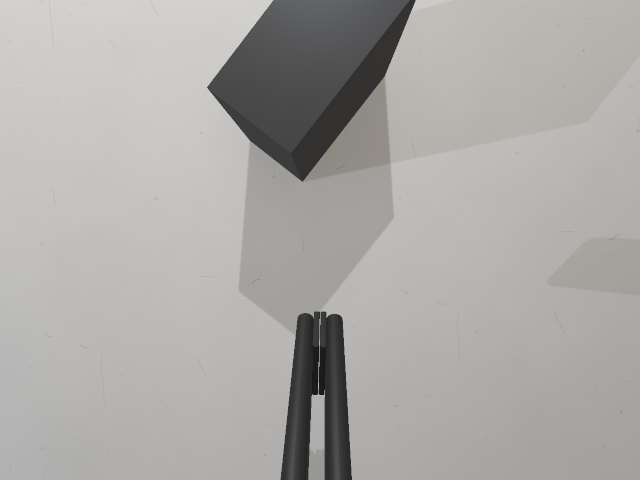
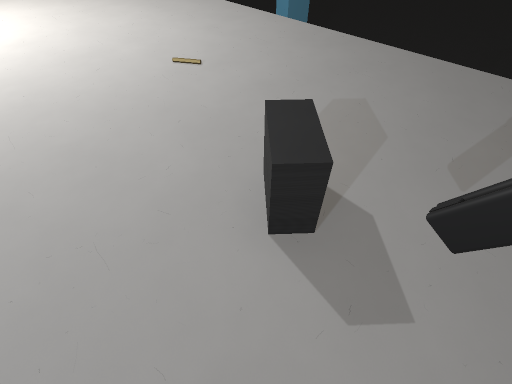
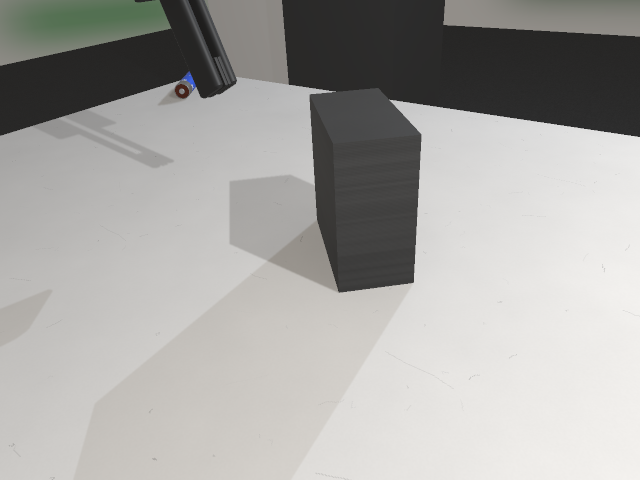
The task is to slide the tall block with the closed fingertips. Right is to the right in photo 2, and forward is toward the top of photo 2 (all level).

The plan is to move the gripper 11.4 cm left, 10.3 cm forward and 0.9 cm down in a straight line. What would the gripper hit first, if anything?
The tall block
